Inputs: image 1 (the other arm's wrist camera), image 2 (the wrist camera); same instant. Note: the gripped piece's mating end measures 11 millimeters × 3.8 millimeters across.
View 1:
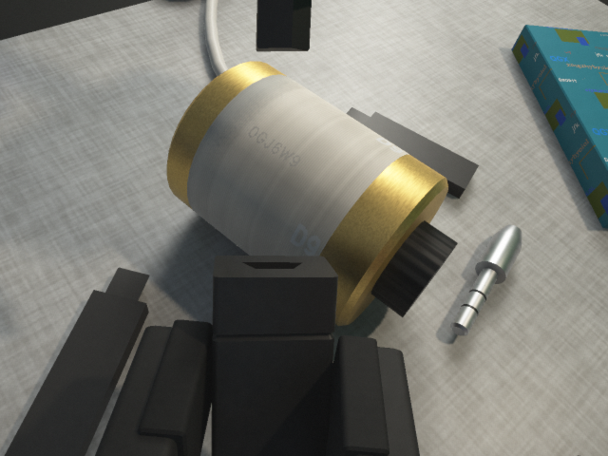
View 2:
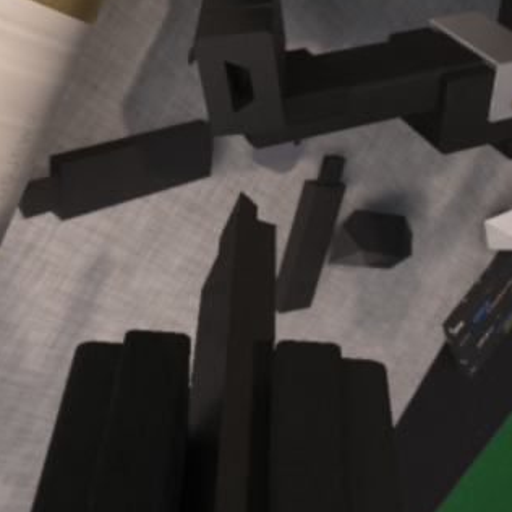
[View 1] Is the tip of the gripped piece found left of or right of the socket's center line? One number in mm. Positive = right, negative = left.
-1
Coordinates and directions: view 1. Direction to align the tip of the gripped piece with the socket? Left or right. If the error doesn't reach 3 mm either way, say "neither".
neither
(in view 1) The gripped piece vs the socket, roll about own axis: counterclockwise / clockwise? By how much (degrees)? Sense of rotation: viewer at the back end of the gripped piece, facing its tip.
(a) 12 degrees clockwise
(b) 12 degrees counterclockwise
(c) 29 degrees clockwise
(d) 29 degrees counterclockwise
c
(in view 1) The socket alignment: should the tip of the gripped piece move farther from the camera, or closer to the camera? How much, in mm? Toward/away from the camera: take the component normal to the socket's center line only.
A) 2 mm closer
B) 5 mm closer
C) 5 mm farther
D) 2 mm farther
D
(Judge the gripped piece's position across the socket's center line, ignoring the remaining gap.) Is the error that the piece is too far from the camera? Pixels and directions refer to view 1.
No
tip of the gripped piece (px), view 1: (278, 49)
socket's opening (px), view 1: (273, 265)
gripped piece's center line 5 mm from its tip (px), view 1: (279, 21)
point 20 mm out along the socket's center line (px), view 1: (276, 168)
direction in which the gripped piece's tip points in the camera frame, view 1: [-0.05, 0.98, 0.20]
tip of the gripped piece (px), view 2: (240, 216)
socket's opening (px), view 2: (240, 86)
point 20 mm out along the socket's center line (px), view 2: (235, 139)
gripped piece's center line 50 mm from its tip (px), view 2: (222, 479)
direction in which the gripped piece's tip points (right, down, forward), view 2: [0.01, -0.59, 0.81]
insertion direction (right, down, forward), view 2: [0.01, -0.59, 0.81]
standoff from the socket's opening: 42 mm
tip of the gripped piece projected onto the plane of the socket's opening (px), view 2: (250, 88)
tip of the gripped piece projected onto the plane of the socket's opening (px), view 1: (270, 268)
